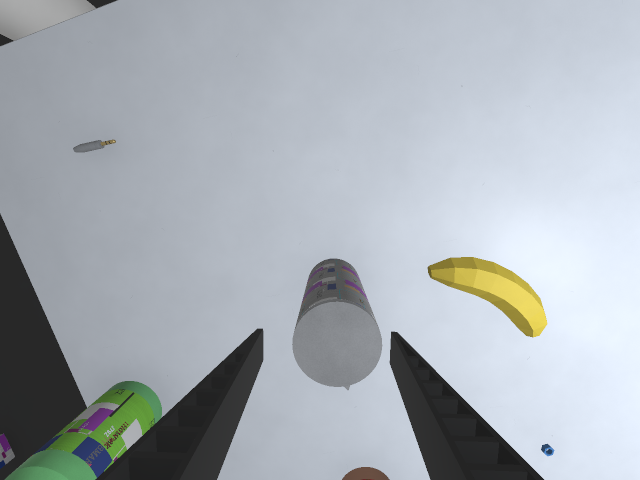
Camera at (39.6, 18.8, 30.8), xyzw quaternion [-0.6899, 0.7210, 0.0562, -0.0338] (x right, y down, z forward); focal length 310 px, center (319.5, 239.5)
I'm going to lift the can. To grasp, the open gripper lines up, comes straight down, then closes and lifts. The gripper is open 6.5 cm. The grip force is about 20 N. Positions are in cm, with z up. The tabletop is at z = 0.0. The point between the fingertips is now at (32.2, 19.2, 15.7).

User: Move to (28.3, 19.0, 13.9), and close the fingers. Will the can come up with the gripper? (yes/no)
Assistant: no

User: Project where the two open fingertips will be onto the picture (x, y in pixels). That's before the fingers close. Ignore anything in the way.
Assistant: (279, 393) and (390, 397)

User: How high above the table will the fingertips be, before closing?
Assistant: 13.9 cm
